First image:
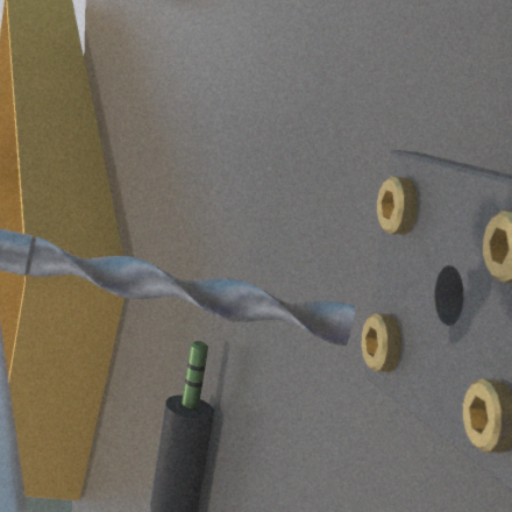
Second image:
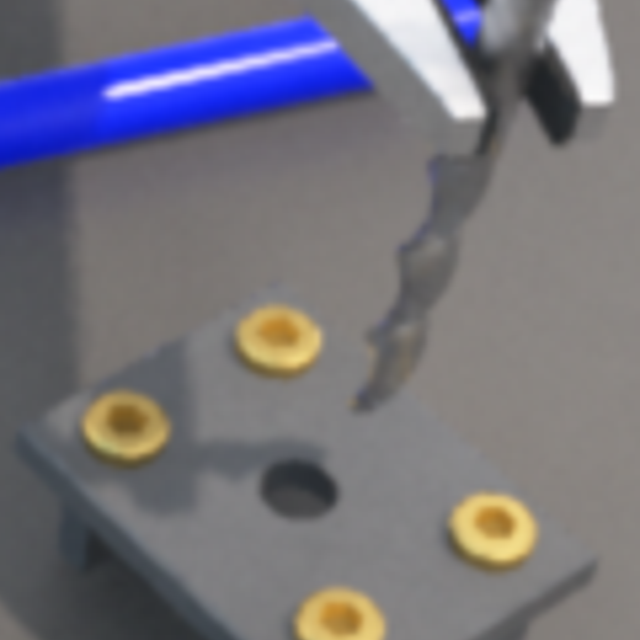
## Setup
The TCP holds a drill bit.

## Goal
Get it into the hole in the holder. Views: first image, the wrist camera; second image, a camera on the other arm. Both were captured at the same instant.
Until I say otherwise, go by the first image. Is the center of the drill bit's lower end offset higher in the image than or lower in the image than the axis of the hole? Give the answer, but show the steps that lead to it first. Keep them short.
Leading end at (350, 325), hole at (448, 295)
Gap along the axis ≈ 8.5 mm
Pushed straight in, it lands at (435, 333)
Its miss has a component of 38.9 px down in the image
Scale that way ≈ 10.49 px/mm
Offset = 38.9 / 10.49 = 3.7 mm
So: Lower
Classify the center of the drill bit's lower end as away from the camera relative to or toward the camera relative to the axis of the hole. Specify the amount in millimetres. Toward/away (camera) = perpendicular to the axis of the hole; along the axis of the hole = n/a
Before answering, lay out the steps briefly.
The first image: leading end at (350, 325), hole at (448, 295)
The second image: leading end at (373, 398), hole at (298, 490)
Let g be the gap along the axis, d the offset away from the first image's camera, and s the offset downward in the first image
s ≈ 3.7 mm
In the first image it looks 8.7 mm out along the axis: 0.89 g + 0.45 d - 0.01 s = 8.7
In the second image it looks 4.0 mm across the axis (right is positive): 0.88 d + 0.47 s = 4.0
Solving: g = 8.5 mm, d = 2.6 mm
So: Away, 2.6 mm
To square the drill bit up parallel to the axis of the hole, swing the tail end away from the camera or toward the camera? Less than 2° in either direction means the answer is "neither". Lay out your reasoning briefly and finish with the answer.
If it were straight, the drill bit would be seen about 68° from end-on
It's seen about 77° from end-on
Its tail end leans 77 - 68 = 9° away from the camera, so its leading end points toward the camera
So: Toward
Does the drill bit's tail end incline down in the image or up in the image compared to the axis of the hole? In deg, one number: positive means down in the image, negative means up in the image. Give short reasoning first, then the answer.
Leading end at (350, 325)
30 mm back along its center line: (47, 259)
If it were straight, that would be at (44, 299)
The difference has a component of 39.8 px up in the image
At about 10.25 px/mm, that's 39.8 / 10.25 = 3.9 mm
Its tail end leans asin(3.9 / 30) = 7° that way, so its leading end points down in the image
So: -7
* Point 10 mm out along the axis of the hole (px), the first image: (346, 286)
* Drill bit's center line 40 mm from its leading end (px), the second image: (499, 64)
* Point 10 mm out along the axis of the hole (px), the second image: (315, 394)
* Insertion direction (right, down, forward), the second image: [-0.08, 0.71, 0.70]
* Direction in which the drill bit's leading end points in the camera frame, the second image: [-0.13, 0.54, 0.83]
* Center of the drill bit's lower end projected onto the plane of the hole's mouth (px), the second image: (357, 479)
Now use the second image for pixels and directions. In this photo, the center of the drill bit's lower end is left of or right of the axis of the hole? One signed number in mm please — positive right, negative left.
4.0
